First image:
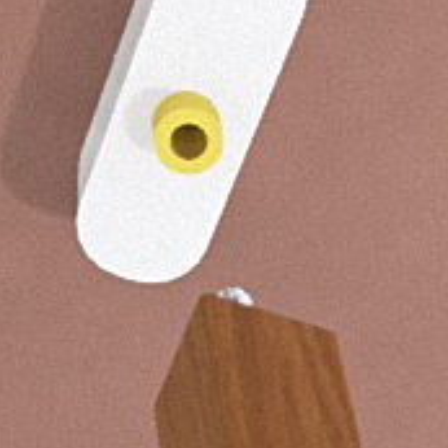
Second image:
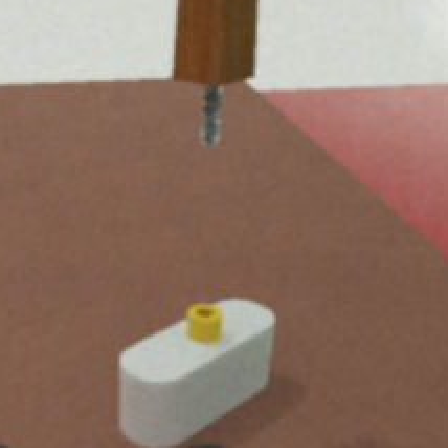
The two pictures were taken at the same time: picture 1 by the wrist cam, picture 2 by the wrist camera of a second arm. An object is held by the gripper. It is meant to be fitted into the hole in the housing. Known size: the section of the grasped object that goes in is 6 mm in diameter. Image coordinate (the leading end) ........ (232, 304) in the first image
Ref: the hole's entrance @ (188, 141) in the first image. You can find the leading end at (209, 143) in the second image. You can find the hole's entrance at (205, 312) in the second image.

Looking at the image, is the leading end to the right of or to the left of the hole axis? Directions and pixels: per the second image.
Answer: Left
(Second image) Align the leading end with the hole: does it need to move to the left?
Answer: No
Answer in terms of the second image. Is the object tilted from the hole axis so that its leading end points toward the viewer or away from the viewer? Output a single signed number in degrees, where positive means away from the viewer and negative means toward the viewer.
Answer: 0.0
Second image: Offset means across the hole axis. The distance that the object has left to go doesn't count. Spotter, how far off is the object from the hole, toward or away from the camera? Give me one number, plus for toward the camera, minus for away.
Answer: -2.6 mm
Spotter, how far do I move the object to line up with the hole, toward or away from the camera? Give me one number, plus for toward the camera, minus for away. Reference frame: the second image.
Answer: +2.6 mm
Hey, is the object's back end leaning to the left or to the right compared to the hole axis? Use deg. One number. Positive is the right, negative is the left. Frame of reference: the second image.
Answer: 0.0
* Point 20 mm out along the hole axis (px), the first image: (195, 181)
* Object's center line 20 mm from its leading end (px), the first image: (244, 369)
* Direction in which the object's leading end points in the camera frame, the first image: [-0.14, -0.50, 0.85]
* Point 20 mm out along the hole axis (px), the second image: (208, 265)
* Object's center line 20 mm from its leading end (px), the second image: (212, 82)
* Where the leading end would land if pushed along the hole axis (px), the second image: (199, 309)
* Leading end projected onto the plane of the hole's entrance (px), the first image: (204, 150)
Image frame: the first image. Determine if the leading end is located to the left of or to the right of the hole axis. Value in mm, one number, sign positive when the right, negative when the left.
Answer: 2.5
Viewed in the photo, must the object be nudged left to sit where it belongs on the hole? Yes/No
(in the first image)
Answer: Yes
